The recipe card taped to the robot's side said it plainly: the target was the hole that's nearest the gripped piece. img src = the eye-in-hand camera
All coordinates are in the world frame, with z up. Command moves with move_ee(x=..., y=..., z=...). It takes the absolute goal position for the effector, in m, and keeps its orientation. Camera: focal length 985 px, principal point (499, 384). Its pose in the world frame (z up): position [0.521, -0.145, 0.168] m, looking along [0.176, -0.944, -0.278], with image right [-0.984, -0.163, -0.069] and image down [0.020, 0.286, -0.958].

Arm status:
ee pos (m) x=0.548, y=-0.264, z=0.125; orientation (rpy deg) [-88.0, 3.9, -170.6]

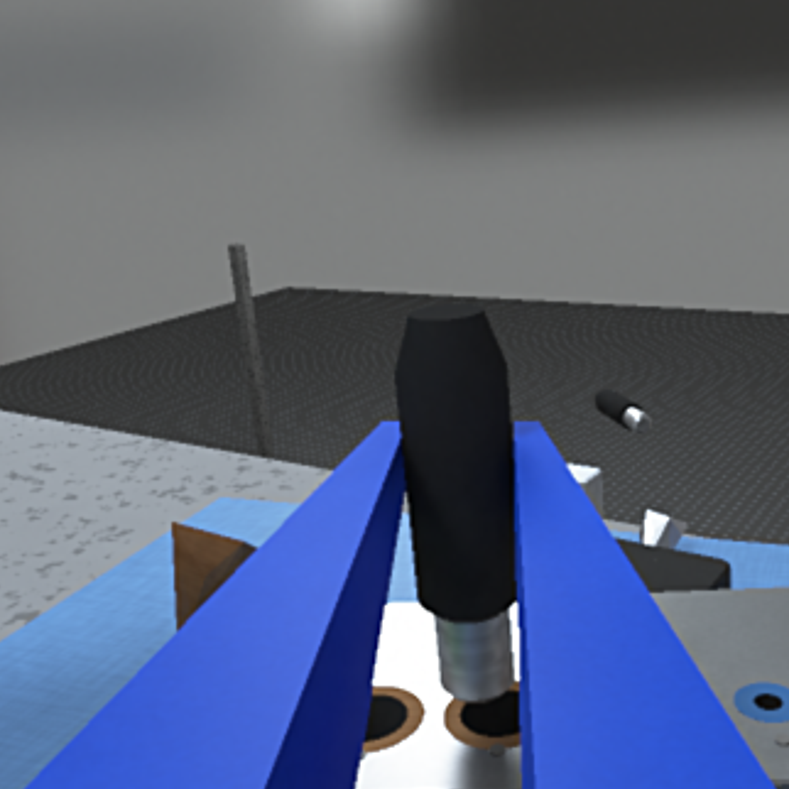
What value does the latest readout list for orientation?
[-88.0, 3.9, -170.6]
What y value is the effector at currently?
-0.264 m
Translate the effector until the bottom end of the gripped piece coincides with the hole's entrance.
move_ee(x=0.545, y=-0.264, z=0.122)
